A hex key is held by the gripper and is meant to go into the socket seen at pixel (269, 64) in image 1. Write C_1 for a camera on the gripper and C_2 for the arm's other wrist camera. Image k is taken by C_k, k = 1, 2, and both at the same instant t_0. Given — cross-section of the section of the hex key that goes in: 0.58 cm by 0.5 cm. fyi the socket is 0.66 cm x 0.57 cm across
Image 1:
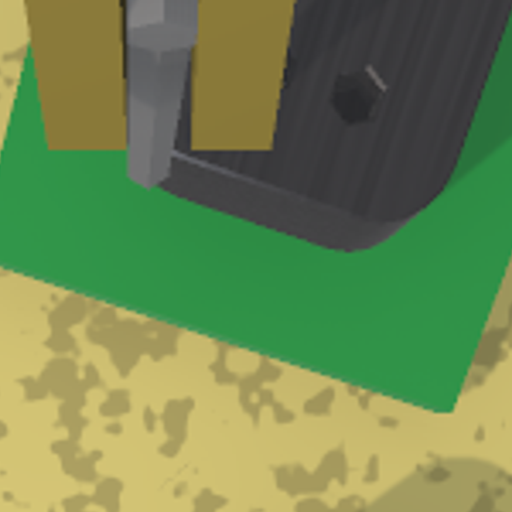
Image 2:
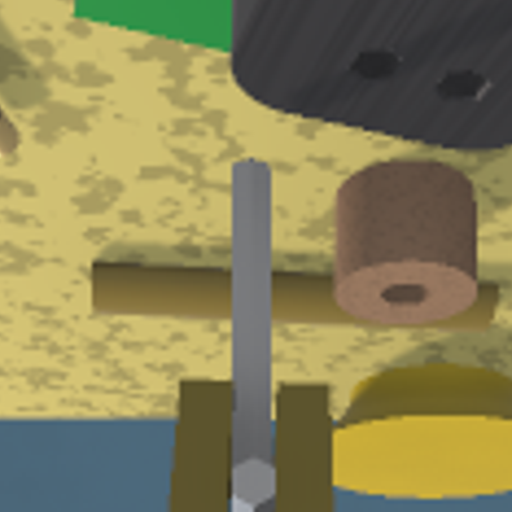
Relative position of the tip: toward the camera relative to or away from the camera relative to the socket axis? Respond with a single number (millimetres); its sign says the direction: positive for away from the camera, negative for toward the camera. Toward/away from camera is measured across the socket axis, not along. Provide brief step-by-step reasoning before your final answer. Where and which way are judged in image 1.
Image 1: tip at (147, 164), socket at (269, 64)
Image 2: tip at (251, 167), socket at (376, 67)
Let g be the gap along the axis, d the offset away from image 1's camera, and s the offset to the right in image 1
s ≈ -13.1 mm
In image 1 it looks -14.1 mm out along the axis: 0.34 g + 0.93 d + 0.13 s = -14.1
In image 2 it looks 12.3 mm out along the axis: 0.81 g - 0.57 d + 0.16 s = 12.3
Solving: g = 6.7 mm, d = -15.8 mm
Answer: -15.8
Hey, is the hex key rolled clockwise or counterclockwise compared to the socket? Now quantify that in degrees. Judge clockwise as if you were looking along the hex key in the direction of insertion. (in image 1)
18 degrees counterclockwise
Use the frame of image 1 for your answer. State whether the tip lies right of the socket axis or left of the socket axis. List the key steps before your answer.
Tip at (147, 164), socket at (269, 64)
Gap along the axis ≈ 6.6 mm
Pushed straight in, it lands at (148, 178)
Its miss has a component of 101.4 px left
Scale that way ≈ 7.76 px/mm
Offset = 101.4 / 7.76 = 13.1 mm
Answer: left
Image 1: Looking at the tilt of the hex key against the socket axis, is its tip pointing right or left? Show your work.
Tip at (147, 164)
30 mm back along its center line: (154, 81)
If it were straight, that would be at (143, 72)
The difference has a component of 12.1 px right
At about 10.93 px/mm, that's 12.1 / 10.93 = 1.1 mm
Its back end leans asin(1.1 / 30) = 2° that way, so its tip points left
Answer: left
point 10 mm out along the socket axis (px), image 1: (279, 30)
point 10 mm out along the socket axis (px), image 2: (375, 136)
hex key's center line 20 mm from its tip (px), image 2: (251, 303)
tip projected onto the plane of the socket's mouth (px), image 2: (252, 125)
